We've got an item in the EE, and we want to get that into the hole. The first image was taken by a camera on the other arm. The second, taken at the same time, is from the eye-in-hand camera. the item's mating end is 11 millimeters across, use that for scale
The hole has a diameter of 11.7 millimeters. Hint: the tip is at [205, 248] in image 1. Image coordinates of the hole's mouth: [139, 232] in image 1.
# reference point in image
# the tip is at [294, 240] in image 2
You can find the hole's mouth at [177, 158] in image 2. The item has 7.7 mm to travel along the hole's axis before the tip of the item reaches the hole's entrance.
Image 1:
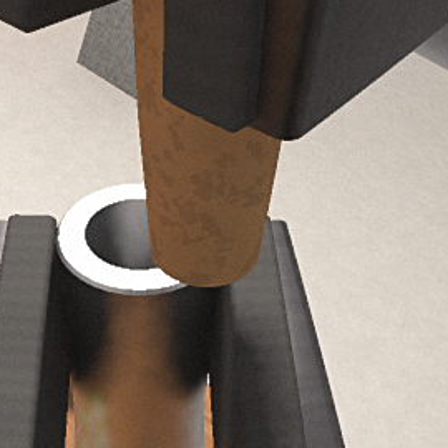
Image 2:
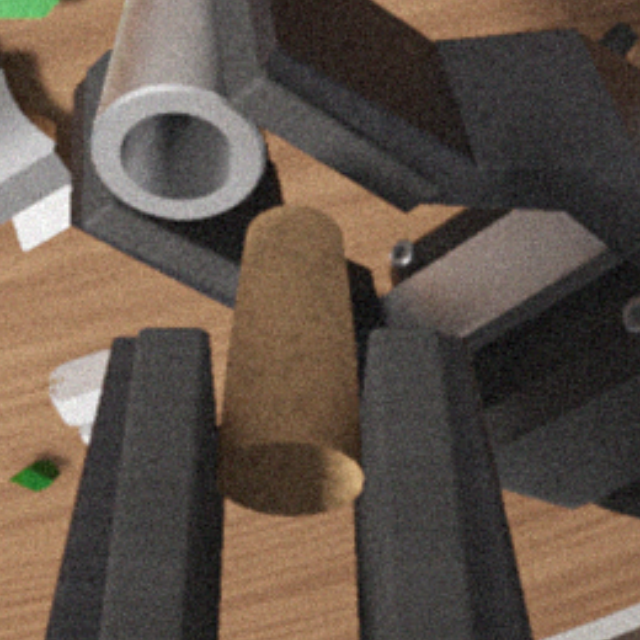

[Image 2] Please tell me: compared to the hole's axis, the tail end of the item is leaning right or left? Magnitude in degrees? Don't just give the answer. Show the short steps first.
Tip at [294, 240]
20 mm back along its center line: [290, 411]
If it were straight, that would be at [295, 411]
The difference has a component of 4.8 px left
At about 12.13 px/mm, that's 4.8 / 12.13 = 0.4 mm
Its tail end leans asin(0.4 / 20) = 1° that way, so its tip points right
=> 1 deg left
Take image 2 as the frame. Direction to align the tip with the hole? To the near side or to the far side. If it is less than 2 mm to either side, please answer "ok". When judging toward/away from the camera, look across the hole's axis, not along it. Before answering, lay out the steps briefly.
Image 2: tip at [294, 240], hole at [177, 158]
Image 1: tip at [205, 248], hole at [139, 232]
Let g be the gap along the axis, d the offset away from image 2's camera, and s the offset to the right in image 2
s ≈ 12.0 mm
In image 2 it looks 6.3 mm out along the axis: 0.66 g + 0.75 d - 0.07 s = 6.3
In image 1 it looks -1.5 mm out along the axis: 0.75 g - 0.43 d - 0.5 s = -1.5
Solving: g = 7.6 mm, d = 2.8 mm
=> Near side
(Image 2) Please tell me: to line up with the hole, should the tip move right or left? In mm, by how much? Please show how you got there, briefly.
Tip at [294, 240], hole at [177, 158]
Gap along the axis ≈ 7.7 mm
Pushed straight in, it lands at [294, 186]
Its miss has a component of 119.1 px right
Scale that way ≈ 9.92 px/mm
Offset = 119.1 / 9.92 = 12.0 mm
=> 12.0 mm left
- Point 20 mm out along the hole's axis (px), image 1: [139, 61]
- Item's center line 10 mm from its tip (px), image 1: [210, 152]
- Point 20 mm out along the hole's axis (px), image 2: [157, 310]
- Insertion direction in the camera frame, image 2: [0.01, -0.62, 0.78]
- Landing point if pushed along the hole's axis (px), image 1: [200, 308]
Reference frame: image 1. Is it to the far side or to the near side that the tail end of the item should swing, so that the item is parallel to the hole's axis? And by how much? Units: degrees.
1 deg to the near side
